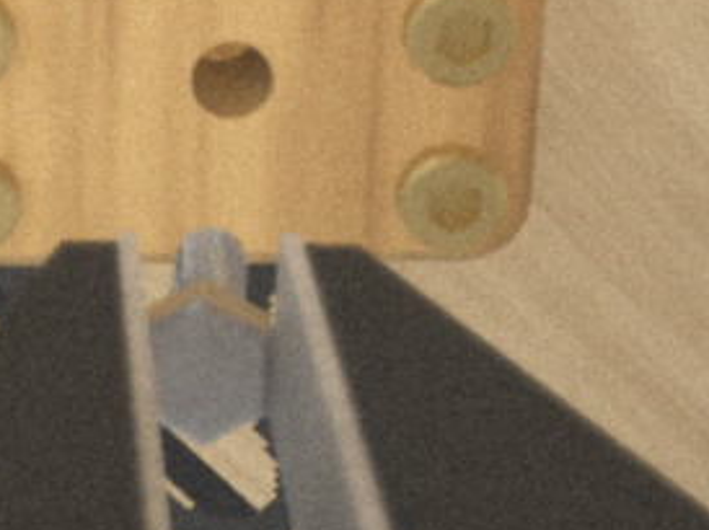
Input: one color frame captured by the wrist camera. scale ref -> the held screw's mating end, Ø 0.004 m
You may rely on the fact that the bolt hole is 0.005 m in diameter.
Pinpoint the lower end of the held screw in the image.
(210, 259)

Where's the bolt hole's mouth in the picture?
(232, 80)

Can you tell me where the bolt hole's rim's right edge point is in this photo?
(273, 72)

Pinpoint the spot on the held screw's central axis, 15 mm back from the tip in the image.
(204, 346)

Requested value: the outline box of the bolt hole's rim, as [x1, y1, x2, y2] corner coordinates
[191, 41, 273, 118]

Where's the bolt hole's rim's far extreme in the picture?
(239, 118)

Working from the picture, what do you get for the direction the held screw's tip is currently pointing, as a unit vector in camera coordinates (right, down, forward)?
[0.13, -0.14, 0.98]

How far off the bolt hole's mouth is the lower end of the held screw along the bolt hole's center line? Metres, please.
0.0107 m

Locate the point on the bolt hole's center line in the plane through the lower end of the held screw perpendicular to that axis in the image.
(248, 147)

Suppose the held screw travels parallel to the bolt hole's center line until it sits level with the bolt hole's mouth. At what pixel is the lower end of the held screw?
(198, 183)

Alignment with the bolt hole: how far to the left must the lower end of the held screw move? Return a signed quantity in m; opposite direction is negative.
-0.0032

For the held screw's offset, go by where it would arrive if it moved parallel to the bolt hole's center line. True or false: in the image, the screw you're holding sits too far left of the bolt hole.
True

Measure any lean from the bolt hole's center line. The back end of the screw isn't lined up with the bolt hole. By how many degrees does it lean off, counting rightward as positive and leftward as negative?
-3°

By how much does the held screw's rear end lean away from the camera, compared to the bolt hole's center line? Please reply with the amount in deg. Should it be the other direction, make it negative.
-11

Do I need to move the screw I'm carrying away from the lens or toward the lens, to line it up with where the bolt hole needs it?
I need to move it toward the lens.

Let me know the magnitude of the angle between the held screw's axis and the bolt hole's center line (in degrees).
11 degrees
